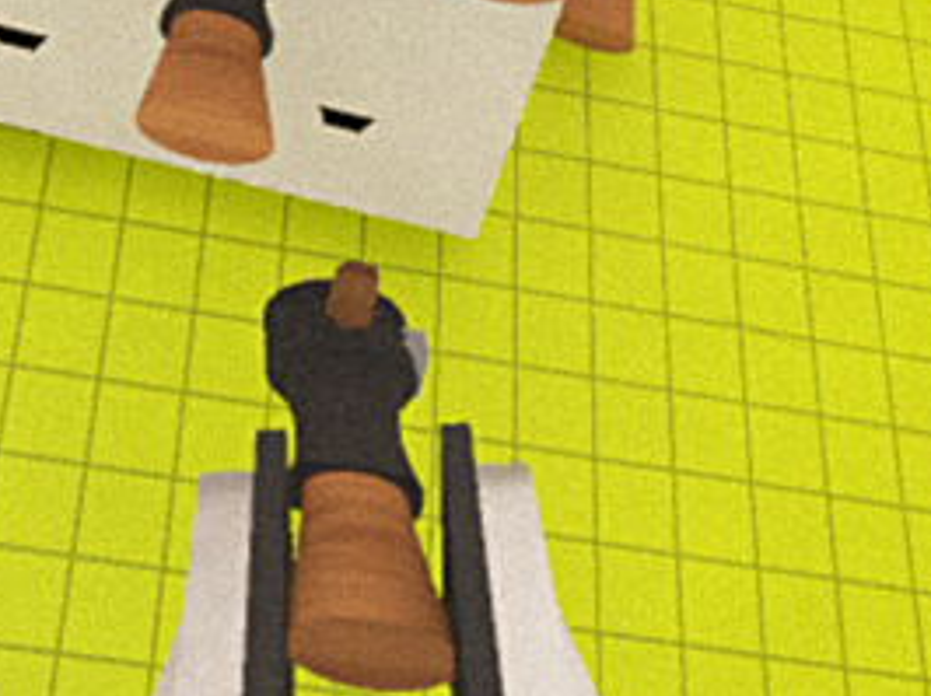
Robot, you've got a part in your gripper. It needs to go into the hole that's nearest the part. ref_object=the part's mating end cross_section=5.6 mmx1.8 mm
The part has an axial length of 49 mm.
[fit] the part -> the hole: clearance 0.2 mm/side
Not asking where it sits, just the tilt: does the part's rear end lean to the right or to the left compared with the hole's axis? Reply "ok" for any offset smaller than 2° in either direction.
right
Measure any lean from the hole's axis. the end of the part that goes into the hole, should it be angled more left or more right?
right
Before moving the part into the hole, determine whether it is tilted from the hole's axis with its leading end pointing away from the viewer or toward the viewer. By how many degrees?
away, 8°
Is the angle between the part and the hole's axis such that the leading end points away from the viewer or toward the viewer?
away
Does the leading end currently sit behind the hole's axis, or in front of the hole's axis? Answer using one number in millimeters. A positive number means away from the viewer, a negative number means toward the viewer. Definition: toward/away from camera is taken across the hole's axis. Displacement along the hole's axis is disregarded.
0.0
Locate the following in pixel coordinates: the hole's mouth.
[344, 120]
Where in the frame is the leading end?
[331, 287]
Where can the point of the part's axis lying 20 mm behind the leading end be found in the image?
[344, 405]
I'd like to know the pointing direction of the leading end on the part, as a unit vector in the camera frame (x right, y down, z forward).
[-0.04, -0.24, 0.97]
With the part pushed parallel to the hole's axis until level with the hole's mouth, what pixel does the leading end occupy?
[329, 121]
